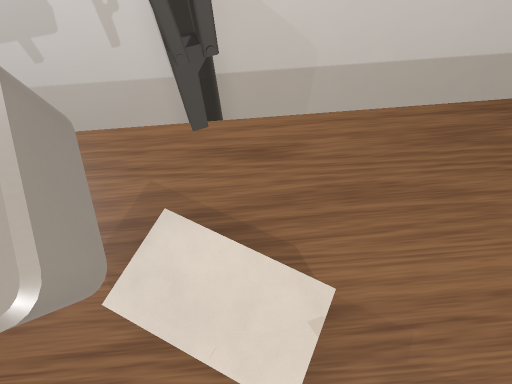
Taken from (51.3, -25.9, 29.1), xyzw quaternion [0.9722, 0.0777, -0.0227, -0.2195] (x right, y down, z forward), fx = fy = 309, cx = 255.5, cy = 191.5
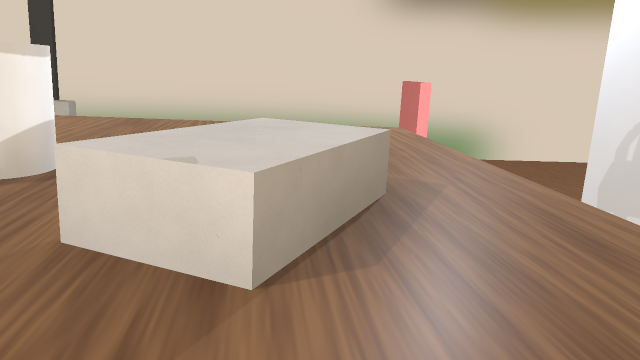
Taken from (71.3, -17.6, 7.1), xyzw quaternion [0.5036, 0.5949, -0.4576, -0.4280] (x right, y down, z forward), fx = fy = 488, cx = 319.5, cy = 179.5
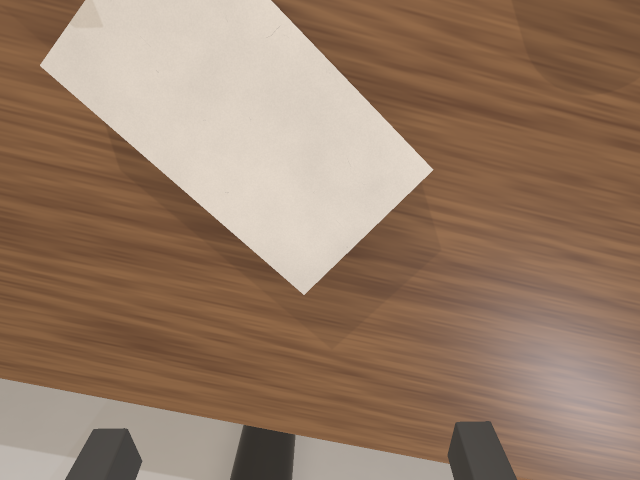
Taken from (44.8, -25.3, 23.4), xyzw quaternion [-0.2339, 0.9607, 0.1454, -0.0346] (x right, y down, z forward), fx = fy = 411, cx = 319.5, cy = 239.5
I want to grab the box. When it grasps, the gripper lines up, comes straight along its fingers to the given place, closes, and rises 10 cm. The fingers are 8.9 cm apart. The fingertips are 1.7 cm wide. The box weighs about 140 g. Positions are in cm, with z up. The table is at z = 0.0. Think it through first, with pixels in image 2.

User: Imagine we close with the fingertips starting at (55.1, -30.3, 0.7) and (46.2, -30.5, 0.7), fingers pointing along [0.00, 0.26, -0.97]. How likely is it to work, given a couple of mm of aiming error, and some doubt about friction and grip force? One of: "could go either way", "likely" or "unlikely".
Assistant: Open fingertips: (33, 231) and (142, 181)
Their height above the table: 0.7 cm
Way in: clear.
The fingers overlap it by 1.5 cm from their tips.
They only catch its edge, so the first finger pushes it aside.
Answer: unlikely
